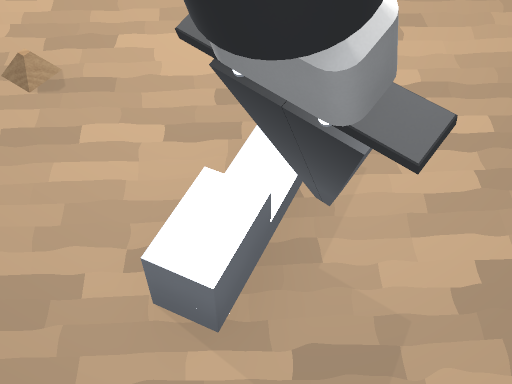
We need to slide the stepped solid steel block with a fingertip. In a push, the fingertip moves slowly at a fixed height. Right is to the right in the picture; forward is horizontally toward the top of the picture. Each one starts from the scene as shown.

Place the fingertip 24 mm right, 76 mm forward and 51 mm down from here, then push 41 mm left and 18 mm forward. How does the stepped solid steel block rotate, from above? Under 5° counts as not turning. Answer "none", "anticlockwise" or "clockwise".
anticlockwise

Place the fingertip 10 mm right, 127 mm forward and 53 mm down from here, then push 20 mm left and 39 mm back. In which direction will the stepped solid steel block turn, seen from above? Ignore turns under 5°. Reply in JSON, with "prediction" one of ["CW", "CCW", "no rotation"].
{"prediction": "no rotation"}

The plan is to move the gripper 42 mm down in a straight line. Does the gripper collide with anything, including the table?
No

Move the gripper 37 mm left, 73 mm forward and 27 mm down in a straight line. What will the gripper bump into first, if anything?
Nothing

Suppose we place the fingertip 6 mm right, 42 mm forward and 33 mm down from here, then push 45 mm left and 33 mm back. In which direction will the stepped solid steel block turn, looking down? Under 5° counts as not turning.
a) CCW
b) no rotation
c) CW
c

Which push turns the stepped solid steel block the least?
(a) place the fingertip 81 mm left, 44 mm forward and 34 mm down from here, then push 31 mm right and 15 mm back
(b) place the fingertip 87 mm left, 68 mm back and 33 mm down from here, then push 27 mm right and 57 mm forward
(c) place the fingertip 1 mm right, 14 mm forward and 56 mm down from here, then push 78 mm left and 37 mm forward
(b)

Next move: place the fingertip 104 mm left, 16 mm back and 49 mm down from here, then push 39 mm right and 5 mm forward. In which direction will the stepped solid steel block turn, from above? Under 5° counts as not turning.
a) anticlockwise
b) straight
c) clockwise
a

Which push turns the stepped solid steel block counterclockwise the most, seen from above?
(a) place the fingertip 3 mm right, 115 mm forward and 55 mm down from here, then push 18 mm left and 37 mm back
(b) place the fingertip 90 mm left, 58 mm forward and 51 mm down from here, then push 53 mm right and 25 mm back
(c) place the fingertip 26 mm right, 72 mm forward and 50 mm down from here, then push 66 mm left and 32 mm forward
(c)

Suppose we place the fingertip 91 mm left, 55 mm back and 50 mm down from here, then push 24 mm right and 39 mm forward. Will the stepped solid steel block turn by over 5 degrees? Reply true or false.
false

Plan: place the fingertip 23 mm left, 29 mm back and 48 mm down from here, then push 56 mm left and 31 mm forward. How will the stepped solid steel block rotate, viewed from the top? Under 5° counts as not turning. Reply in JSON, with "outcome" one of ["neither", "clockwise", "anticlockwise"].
{"outcome": "clockwise"}

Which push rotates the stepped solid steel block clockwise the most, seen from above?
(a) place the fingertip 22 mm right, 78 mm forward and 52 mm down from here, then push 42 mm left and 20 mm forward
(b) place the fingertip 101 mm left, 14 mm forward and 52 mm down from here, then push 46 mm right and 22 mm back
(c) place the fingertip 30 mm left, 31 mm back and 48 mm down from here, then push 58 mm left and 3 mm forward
(c)
